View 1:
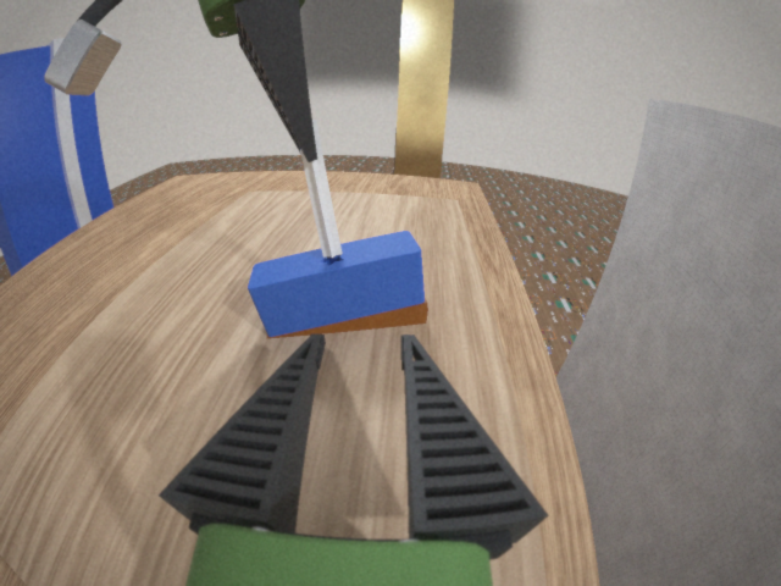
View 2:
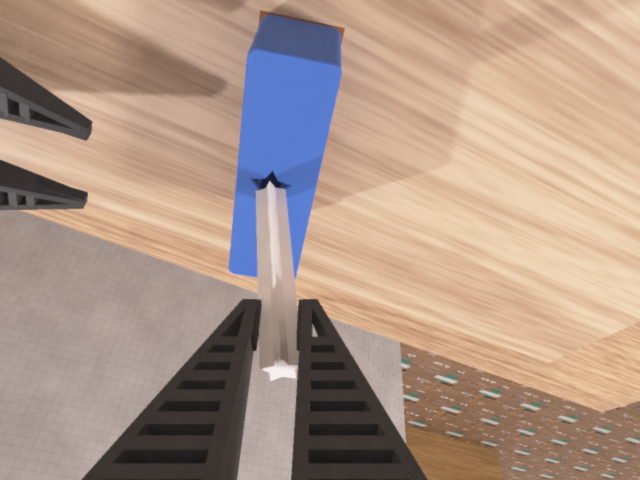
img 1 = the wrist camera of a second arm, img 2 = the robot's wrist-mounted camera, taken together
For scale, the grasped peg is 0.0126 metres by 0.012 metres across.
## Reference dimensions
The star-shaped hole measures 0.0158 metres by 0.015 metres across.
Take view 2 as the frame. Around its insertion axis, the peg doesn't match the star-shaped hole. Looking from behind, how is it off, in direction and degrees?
Counter-clockwise by 11.0°
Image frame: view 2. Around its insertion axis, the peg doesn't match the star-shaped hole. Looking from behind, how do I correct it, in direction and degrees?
Clockwise by 11.0°
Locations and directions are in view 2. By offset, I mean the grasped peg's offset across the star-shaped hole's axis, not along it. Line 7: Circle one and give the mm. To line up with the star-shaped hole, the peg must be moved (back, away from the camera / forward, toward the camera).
Forward, toward the camera, 1.2 mm
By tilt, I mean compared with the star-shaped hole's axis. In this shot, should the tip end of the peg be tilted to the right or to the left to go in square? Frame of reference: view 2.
It should be tilted to the right.
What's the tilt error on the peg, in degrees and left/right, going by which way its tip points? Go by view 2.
8.3° left
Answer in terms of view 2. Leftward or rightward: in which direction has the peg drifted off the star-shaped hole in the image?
Rightward
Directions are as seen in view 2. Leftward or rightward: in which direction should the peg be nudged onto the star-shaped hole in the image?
Leftward
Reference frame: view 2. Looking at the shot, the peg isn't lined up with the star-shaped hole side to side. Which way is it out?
Right
